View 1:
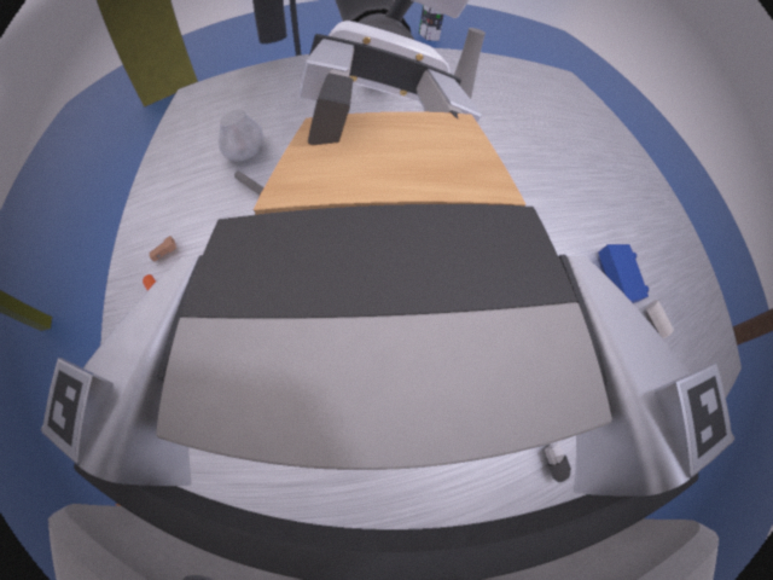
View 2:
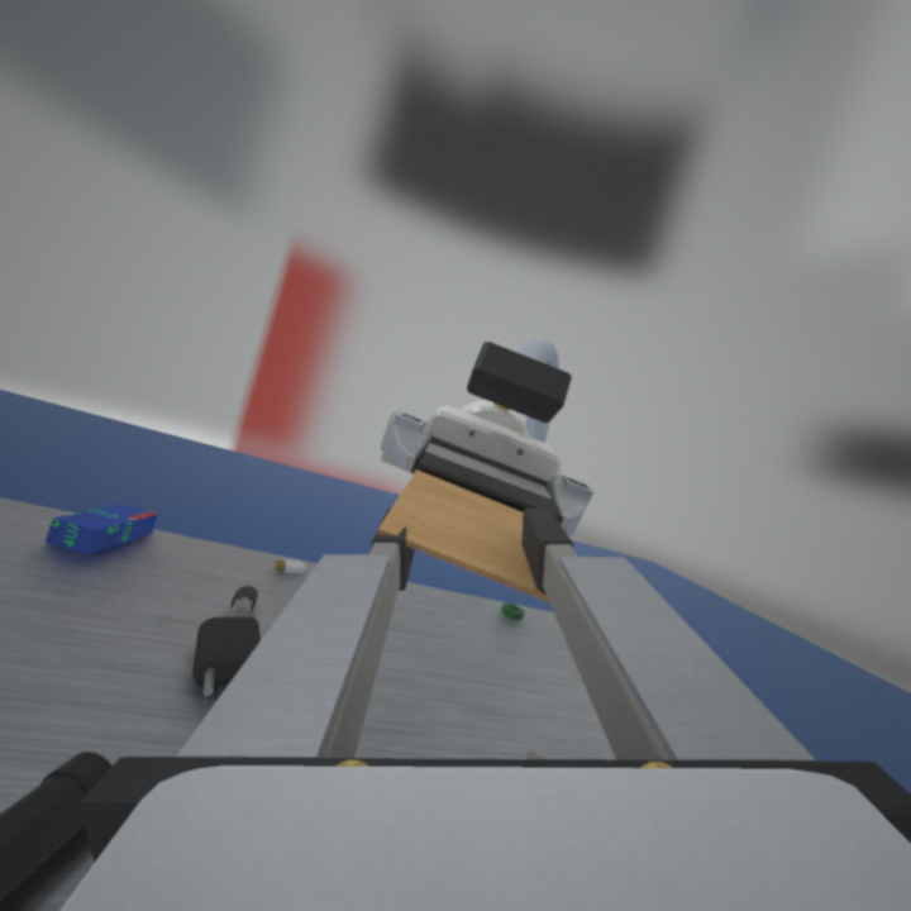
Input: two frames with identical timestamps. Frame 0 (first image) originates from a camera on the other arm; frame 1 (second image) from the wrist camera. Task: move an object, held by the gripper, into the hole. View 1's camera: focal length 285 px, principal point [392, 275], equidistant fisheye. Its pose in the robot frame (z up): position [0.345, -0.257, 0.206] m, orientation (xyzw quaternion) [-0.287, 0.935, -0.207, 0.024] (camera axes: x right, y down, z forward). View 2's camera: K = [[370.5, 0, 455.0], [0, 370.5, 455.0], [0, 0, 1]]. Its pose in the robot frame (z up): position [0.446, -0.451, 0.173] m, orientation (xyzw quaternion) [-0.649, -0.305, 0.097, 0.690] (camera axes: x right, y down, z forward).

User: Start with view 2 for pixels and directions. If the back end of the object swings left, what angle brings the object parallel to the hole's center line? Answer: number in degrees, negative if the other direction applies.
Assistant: -3
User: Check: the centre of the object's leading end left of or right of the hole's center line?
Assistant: Left
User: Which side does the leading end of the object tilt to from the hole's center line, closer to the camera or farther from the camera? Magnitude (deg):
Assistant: Closer, 1°
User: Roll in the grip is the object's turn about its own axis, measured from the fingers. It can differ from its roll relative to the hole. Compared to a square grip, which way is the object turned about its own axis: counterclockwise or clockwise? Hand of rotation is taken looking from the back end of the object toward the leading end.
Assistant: Clockwise
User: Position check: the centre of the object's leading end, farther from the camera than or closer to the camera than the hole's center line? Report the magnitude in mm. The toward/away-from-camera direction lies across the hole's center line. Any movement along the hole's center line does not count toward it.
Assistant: Closer, 2.0 mm
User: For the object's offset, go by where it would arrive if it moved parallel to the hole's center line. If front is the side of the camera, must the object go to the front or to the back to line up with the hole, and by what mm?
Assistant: To the back, 2.0 mm.
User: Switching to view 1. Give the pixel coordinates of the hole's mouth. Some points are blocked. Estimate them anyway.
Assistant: [374, 220]
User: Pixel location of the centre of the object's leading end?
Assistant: [388, 205]
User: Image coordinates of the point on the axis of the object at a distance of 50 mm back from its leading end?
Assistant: [388, 125]
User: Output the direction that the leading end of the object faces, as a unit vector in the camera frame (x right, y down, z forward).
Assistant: [0.01, 0.79, -0.61]
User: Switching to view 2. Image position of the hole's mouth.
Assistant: [489, 498]
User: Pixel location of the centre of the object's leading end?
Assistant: [482, 499]
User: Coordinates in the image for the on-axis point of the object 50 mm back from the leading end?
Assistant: [480, 552]
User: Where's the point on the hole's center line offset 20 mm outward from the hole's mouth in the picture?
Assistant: [491, 514]
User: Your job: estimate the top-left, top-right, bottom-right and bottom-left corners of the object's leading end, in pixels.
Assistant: [417, 470], [549, 523], [547, 527], [416, 474]
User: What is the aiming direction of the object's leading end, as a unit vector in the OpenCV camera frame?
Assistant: [0.09, -0.25, 0.96]
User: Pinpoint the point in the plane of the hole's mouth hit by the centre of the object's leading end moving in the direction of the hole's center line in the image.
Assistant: [482, 495]
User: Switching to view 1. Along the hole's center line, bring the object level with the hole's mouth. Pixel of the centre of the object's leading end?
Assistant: [389, 219]
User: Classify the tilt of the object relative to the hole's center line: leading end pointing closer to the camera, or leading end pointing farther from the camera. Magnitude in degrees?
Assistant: Closer, 3°
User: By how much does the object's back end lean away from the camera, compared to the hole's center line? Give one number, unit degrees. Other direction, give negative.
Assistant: 3
